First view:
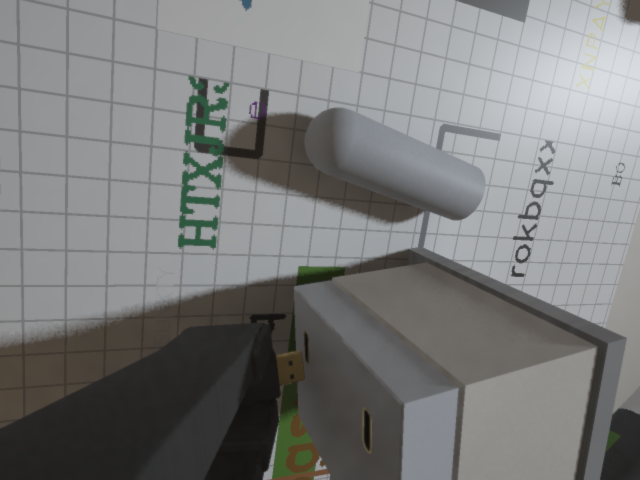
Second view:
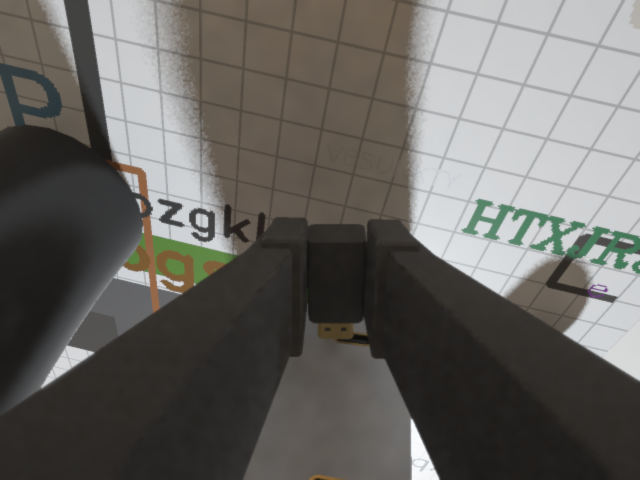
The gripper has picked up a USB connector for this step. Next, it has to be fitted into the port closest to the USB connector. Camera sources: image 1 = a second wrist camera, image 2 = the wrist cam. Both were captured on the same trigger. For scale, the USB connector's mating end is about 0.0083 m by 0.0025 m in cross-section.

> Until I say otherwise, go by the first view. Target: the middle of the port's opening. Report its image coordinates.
(306, 347)
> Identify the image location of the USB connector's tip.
(302, 365)
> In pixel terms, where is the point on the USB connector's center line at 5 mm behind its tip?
(284, 369)
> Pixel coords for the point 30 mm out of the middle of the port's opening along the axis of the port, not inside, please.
(187, 373)
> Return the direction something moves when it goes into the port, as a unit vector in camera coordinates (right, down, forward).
[0.93, -0.12, 0.35]
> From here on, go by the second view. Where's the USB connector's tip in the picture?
(335, 335)
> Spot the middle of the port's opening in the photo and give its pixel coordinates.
(353, 338)
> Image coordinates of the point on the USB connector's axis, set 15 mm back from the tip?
(335, 285)
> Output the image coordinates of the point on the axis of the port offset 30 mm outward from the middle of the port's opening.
(362, 238)
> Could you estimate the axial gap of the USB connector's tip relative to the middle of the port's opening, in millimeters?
2
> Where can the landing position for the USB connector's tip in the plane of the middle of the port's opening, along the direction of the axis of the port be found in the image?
(335, 340)
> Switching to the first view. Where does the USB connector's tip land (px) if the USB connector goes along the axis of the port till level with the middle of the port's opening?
(308, 363)
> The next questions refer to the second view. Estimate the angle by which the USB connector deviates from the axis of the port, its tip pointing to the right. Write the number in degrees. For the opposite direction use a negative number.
2
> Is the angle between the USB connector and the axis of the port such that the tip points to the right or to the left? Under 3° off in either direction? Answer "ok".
ok
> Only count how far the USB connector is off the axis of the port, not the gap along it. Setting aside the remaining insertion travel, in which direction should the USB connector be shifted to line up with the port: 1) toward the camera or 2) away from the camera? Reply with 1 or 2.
2
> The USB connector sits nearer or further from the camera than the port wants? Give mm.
Nearer, 1 mm.
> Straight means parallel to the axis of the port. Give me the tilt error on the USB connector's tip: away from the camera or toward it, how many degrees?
Toward the camera, 6°
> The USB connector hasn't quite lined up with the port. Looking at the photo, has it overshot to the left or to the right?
It has overshot to the left.
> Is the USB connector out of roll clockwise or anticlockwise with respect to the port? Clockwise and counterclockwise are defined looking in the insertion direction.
Anticlockwise
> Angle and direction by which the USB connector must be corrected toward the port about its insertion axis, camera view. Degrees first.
8° clockwise
